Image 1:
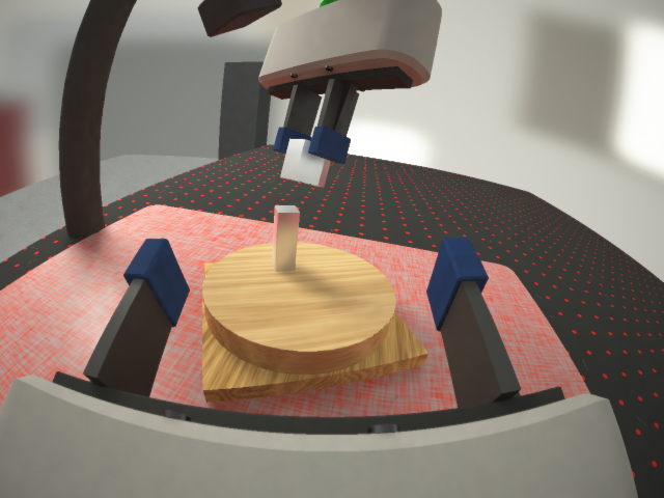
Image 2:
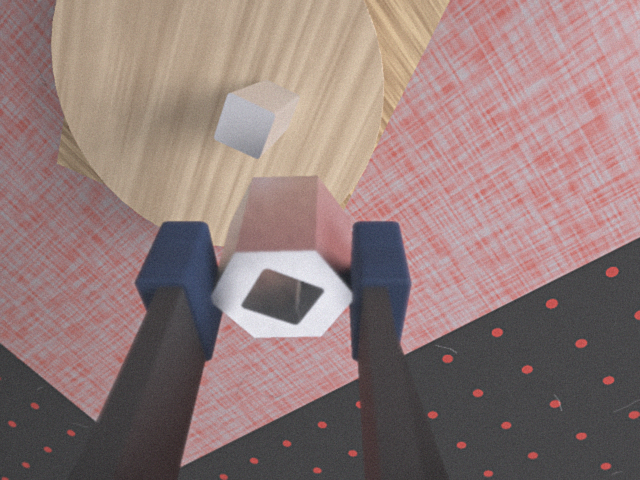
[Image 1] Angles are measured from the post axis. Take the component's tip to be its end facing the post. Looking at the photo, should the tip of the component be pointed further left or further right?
It should be pointed further right.
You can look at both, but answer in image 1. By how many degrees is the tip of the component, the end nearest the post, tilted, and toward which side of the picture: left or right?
8.7° to the left
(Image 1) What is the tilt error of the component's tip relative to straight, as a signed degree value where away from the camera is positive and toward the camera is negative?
-14.3°
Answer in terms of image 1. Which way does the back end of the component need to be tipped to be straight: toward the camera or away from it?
The back end needs to be tipped toward the camera.
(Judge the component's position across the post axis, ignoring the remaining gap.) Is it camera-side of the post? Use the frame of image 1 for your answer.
No.
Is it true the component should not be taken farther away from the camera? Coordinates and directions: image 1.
Yes
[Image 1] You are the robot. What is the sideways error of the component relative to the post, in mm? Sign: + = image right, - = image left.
+7.9 mm
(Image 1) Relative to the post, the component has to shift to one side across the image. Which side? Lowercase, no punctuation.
left
